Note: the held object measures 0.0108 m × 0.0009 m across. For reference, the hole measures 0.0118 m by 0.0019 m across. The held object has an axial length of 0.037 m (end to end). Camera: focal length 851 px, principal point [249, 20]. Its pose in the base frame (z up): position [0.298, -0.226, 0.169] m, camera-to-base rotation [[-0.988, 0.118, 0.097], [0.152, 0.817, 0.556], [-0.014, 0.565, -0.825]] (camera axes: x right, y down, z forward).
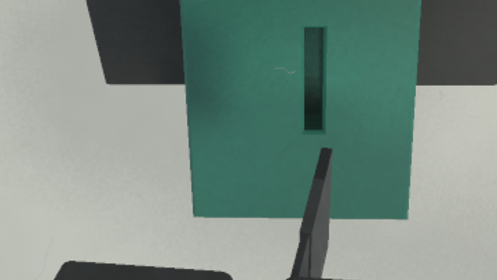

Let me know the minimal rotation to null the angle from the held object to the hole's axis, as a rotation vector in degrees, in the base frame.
[5, -11, -2]

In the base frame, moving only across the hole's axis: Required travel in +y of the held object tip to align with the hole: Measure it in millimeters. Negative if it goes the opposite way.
-2.7

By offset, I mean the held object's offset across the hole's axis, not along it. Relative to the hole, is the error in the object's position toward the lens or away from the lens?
Away from the lens

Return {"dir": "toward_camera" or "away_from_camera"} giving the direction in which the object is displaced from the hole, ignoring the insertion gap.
{"dir": "away_from_camera"}

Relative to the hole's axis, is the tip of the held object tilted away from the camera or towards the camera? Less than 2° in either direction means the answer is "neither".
towards

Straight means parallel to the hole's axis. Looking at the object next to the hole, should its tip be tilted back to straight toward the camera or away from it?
Its tip should be tilted back away from the camera.

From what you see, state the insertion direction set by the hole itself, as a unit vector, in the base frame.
[-0.01, 0.19, -0.98]

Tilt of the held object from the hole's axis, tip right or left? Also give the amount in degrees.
11° right

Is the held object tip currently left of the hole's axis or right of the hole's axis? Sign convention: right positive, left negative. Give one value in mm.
0.6
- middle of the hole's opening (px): [313, 81]
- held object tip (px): [325, 197]
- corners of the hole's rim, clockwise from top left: [304, 28], [323, 28], [322, 132], [304, 132]
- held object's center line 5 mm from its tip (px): [315, 239]
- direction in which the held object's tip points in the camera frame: [0.23, -0.49, 0.84]

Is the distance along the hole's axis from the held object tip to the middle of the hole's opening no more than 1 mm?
no
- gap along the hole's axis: 16.0 mm
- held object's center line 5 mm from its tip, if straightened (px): [327, 234]
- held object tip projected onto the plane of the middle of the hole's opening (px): [320, 105]
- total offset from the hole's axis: 2.8 mm
